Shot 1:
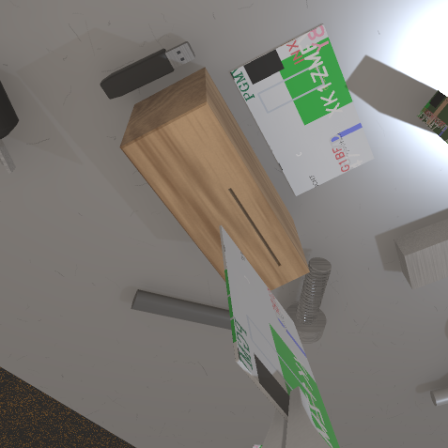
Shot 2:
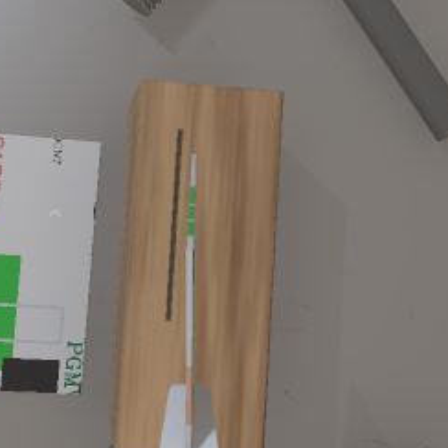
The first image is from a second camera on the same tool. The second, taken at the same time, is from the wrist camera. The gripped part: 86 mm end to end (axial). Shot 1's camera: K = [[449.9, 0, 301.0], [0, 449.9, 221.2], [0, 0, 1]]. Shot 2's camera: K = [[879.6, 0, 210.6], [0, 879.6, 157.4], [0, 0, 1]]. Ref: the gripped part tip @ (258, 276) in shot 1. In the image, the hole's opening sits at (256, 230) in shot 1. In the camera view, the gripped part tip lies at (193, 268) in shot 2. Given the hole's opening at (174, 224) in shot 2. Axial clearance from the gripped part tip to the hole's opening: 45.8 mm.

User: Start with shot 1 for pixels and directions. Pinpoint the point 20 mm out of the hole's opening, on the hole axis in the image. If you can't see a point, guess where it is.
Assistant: (260, 254)
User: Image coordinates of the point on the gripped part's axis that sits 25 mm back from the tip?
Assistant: (266, 306)
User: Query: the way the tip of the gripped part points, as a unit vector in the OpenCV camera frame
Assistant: [-0.21, -0.32, 0.93]
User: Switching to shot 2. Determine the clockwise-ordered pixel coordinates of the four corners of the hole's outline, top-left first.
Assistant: (178, 133), (182, 133), (171, 317), (166, 317)
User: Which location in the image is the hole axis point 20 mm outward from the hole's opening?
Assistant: (183, 226)
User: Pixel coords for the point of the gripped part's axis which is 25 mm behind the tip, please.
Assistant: (192, 301)
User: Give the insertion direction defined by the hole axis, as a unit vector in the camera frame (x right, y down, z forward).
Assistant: [-0.16, 0.06, 0.99]
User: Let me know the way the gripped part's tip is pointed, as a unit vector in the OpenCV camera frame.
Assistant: [-0.01, -0.15, 0.99]
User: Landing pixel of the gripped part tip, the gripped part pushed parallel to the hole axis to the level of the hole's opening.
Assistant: (171, 257)
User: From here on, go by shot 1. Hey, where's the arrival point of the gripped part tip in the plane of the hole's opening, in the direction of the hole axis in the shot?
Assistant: (248, 216)
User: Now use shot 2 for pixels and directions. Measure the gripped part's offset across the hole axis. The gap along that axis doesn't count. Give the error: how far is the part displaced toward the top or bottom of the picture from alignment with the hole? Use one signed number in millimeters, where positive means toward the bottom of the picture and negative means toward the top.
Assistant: +9.3 mm
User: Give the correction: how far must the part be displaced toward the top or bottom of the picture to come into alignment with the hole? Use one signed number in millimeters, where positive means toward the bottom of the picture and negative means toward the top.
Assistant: -9.3 mm
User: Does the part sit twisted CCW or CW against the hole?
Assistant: It sits twisted 4° CCW.
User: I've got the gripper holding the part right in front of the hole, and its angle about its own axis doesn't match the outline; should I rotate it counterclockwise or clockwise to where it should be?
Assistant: Rotate it 4° clockwise.
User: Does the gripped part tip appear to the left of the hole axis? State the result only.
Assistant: Yes
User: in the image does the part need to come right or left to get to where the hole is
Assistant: right
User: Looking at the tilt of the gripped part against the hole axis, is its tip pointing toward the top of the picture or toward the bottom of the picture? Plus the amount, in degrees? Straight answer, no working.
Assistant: 12° up
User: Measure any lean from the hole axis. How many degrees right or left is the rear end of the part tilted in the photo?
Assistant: 8° left.
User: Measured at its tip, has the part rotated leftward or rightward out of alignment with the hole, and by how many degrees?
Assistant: Rightward, 8°
